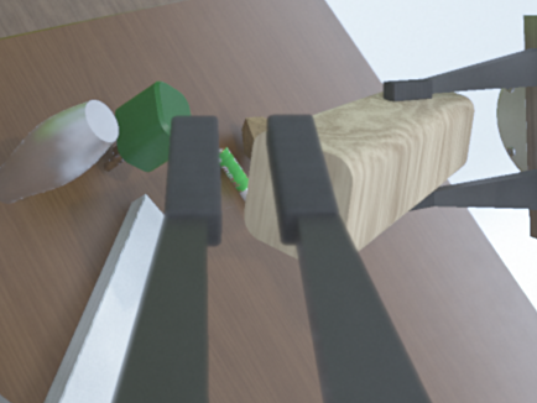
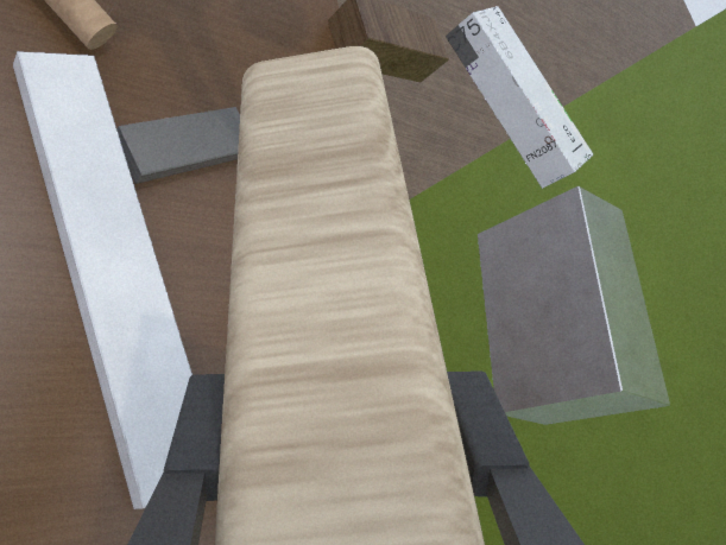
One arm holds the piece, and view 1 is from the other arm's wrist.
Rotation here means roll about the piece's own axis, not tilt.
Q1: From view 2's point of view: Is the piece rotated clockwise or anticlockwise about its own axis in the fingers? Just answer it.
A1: anticlockwise
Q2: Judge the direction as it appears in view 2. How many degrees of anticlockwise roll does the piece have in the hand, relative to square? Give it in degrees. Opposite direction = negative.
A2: 9.8
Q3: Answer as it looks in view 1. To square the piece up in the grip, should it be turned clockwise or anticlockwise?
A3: anticlockwise
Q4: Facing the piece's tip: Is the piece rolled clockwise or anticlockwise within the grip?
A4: clockwise
